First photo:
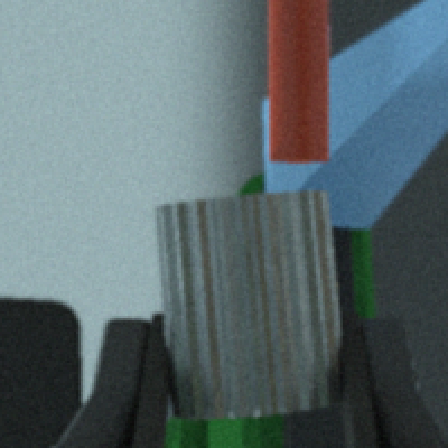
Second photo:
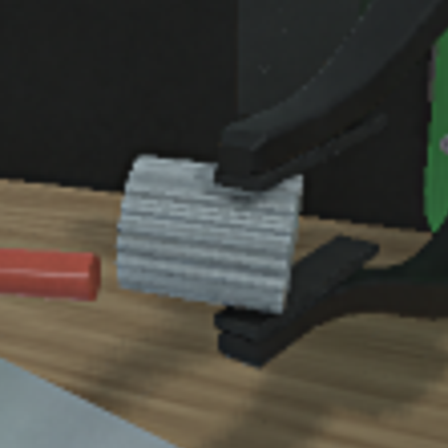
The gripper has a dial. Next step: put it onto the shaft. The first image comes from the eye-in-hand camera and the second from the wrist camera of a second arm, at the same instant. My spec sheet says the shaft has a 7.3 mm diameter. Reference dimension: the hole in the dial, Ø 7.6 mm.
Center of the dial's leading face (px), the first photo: (240, 199)
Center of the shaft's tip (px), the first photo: (299, 161)
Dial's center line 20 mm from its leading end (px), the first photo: (256, 373)
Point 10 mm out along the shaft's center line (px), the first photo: (299, 244)
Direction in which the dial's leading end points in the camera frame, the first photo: [-0.09, -0.99, 0.11]
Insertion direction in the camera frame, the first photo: [0.00, -0.99, 0.10]
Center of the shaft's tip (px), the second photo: (94, 277)
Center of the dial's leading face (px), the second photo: (133, 222)
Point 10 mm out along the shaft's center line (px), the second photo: (159, 282)
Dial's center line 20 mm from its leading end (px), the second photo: (266, 241)
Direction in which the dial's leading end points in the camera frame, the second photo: [-0.96, -0.15, 0.26]
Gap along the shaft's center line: 5 mm
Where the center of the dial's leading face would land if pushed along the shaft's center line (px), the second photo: (102, 221)
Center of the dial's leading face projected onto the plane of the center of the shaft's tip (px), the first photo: (240, 157)
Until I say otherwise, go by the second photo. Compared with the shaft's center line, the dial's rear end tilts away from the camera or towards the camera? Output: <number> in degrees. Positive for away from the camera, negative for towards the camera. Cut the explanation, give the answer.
+2
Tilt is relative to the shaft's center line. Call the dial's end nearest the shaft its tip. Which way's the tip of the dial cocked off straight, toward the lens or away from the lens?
Toward
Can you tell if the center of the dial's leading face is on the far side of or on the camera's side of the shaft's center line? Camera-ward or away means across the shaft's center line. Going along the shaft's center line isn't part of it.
Far side
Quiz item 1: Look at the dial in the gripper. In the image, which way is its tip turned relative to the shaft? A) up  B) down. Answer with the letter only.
A
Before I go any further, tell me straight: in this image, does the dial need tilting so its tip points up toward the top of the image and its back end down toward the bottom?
No
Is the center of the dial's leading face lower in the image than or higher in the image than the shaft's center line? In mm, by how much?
Higher, 9 mm
